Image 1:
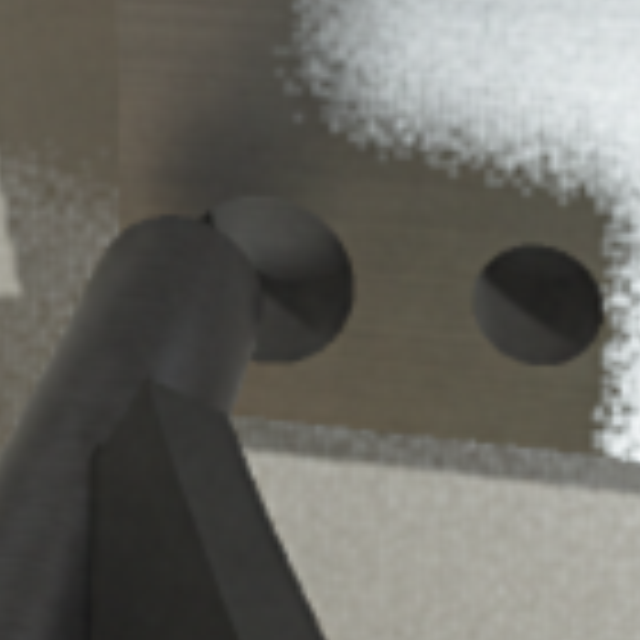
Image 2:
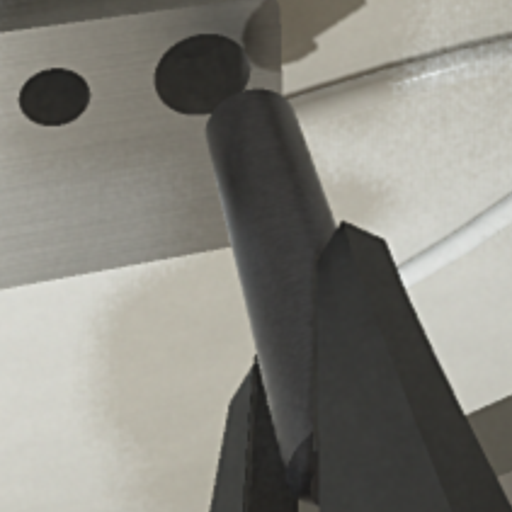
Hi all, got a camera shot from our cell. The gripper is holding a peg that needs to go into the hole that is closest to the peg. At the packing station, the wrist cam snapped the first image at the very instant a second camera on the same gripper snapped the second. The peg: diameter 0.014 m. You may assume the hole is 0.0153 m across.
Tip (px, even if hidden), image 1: (182, 286)
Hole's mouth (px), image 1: (265, 280)
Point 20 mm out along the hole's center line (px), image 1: (227, 396)
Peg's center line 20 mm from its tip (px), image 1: (131, 409)
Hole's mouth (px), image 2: (202, 75)
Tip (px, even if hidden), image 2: (248, 119)
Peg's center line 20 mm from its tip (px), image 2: (276, 210)
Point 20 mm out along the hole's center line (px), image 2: (223, 157)
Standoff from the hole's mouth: 9 mm
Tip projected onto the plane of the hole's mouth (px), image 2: (238, 85)
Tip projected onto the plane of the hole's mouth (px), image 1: (200, 241)
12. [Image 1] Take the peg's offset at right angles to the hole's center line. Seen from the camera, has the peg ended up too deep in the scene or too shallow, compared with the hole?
Too shallow
